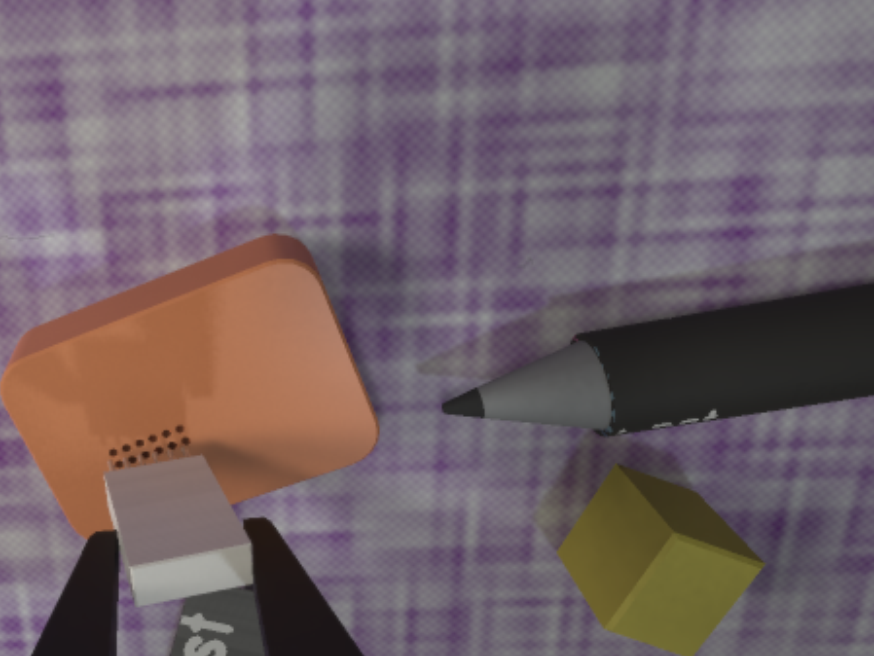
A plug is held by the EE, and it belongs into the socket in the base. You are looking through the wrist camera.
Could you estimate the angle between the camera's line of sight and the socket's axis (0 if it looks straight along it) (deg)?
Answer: 31.6°
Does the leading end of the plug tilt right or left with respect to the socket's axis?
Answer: Left
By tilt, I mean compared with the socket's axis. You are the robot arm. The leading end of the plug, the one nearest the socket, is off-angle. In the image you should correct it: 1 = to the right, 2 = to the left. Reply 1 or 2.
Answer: 1
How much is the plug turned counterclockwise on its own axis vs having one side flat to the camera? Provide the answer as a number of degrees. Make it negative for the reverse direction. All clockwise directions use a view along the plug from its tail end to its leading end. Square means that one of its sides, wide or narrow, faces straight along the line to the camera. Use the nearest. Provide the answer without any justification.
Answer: -13.6
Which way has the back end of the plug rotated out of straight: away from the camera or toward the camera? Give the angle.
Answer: Toward the camera, 8.0°
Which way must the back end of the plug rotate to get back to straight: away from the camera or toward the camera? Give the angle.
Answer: Away from the camera, 8.0°
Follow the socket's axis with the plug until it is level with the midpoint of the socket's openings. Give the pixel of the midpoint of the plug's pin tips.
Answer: [149, 447]
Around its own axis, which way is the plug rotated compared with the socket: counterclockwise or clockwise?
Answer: Clockwise
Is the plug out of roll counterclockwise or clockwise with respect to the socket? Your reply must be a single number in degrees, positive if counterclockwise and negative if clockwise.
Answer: -17.9
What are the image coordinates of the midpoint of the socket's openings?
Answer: [149, 447]
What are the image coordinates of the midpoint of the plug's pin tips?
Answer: [148, 462]
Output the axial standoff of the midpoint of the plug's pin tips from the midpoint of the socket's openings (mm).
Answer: 5.0 mm
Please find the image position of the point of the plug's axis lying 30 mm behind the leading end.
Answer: [187, 559]
